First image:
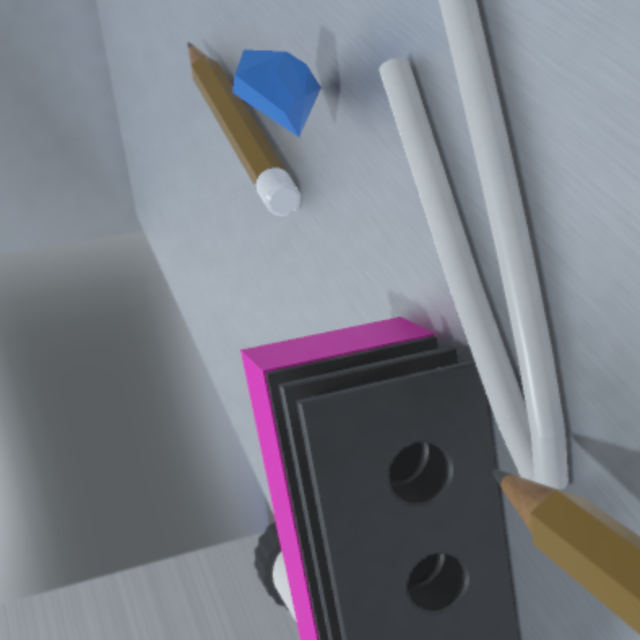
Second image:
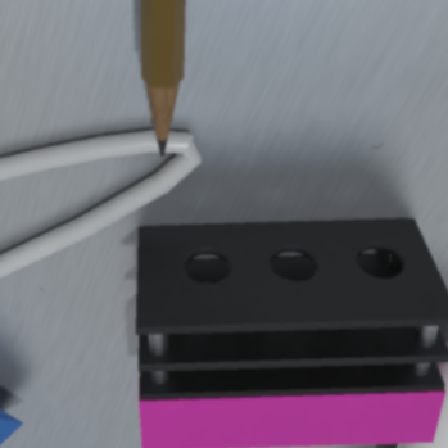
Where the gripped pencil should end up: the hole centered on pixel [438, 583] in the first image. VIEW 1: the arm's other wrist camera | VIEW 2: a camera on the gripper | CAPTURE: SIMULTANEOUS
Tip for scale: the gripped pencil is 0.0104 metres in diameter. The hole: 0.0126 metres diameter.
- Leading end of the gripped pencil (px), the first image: [495, 471]
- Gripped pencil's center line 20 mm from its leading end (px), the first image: [548, 513]
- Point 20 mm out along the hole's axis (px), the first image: [475, 622]
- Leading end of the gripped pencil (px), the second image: [162, 155]
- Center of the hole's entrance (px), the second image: [293, 262]
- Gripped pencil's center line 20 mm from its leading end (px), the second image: [162, 89]
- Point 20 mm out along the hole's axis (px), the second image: [298, 207]
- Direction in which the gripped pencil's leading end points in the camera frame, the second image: [-0.01, 0.88, 0.48]
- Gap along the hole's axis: 38.0 mm
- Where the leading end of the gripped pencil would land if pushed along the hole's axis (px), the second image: [165, 263]
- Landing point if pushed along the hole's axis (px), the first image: [417, 417]

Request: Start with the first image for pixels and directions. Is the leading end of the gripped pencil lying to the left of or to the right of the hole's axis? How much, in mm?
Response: Left, 2.9 mm

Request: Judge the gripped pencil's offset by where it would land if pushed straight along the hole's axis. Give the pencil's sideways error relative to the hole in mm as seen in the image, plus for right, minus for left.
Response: -2.9 mm

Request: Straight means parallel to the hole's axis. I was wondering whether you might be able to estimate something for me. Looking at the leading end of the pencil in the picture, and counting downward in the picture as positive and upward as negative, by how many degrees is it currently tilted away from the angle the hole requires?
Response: -2°

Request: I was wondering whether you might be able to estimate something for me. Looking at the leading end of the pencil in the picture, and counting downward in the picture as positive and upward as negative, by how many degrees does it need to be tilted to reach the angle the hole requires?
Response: +2°

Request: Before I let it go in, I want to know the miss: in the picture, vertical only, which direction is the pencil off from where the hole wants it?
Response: Up
